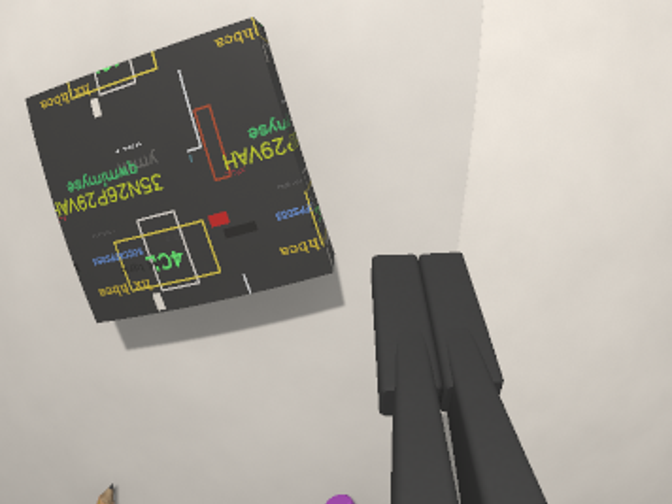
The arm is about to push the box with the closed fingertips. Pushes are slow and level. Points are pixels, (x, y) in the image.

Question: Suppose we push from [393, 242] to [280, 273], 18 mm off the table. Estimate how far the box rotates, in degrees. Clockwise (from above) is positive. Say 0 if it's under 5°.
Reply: 17

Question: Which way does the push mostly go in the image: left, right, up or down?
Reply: left
